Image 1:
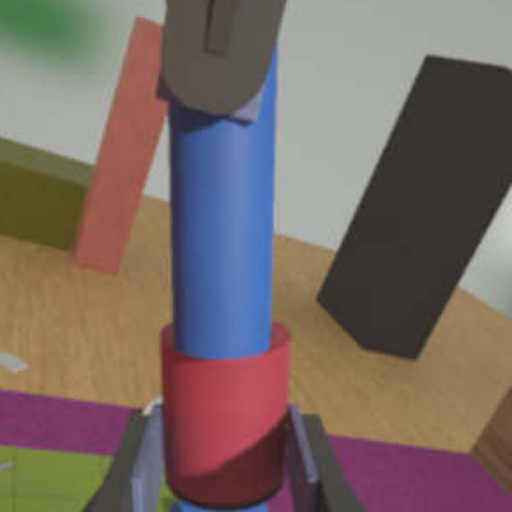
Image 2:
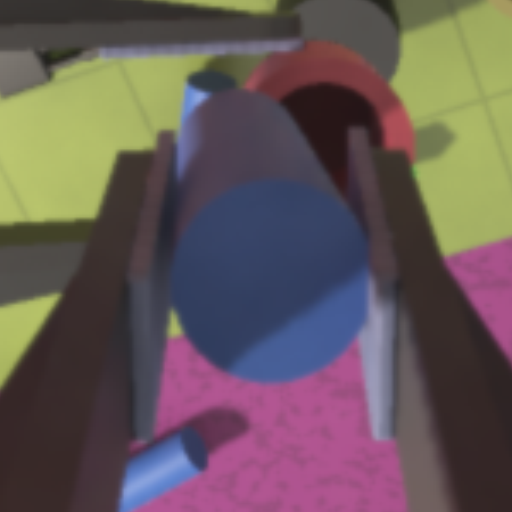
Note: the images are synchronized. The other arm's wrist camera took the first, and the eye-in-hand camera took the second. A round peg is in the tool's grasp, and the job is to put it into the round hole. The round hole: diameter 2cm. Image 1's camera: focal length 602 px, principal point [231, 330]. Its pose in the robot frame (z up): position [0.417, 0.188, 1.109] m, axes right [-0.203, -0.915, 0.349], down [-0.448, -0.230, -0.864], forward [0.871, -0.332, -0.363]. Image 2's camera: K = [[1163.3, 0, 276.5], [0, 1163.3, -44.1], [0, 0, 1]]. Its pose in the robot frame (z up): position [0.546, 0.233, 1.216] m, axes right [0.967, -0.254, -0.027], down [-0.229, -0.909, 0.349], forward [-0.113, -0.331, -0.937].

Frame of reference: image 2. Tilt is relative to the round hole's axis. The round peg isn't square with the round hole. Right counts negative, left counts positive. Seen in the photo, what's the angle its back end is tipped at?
-4°
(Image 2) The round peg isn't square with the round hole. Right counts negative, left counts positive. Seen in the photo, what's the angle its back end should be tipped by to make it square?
4°
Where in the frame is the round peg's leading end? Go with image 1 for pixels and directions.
[221, 343]
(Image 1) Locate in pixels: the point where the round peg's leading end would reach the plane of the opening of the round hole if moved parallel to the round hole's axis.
[221, 356]
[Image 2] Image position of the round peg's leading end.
[238, 150]
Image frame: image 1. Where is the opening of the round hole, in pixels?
[225, 333]
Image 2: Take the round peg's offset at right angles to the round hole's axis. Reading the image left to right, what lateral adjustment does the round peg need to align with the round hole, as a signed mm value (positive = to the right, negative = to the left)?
+12.8 mm
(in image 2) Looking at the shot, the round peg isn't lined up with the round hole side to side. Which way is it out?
Left
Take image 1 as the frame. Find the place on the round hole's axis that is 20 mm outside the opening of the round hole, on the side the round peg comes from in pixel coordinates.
[225, 238]
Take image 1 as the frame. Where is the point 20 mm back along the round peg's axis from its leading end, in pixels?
[221, 236]
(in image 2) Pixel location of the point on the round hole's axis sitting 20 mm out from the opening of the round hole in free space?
[332, 174]
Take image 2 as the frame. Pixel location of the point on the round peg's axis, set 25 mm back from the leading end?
[247, 184]
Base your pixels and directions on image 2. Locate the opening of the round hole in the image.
[324, 148]
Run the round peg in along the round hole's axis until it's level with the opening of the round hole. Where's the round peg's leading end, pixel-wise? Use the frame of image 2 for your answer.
[238, 147]
